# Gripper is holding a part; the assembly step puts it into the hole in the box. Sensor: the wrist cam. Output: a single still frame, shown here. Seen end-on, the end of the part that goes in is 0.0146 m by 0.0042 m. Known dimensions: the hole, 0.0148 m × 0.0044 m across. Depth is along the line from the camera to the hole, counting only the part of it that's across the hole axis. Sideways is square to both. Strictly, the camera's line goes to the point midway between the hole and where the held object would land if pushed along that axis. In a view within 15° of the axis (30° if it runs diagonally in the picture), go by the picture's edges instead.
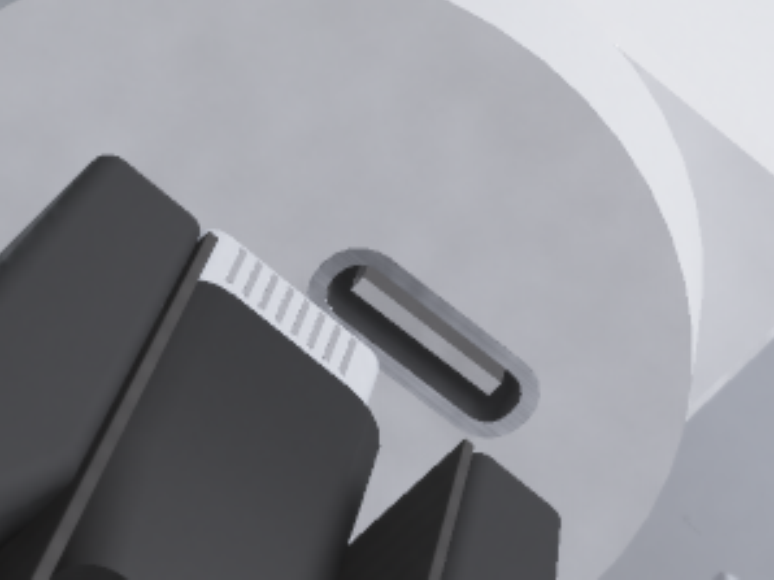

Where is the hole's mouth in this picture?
(424, 344)

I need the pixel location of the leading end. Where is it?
(278, 311)

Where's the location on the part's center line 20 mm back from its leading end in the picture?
(184, 531)

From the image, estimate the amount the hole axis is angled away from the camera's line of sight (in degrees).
36°

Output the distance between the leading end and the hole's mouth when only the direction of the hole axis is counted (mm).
6.9 mm

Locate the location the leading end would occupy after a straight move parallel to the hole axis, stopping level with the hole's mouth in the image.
(305, 249)

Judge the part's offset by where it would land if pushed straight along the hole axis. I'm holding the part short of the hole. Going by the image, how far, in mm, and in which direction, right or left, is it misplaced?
9.3 mm, left

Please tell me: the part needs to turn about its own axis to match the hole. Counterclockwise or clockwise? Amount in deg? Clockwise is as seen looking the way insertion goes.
Counterclockwise, 2°

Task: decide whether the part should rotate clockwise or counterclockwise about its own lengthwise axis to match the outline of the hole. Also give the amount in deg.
Counterclockwise, 2°

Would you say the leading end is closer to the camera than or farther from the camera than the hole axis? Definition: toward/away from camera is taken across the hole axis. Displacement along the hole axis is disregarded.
Closer

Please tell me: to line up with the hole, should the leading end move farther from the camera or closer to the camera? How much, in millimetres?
Farther, 3.9 mm

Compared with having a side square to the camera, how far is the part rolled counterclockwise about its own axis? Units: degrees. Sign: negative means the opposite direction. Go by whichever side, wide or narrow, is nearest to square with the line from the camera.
-21
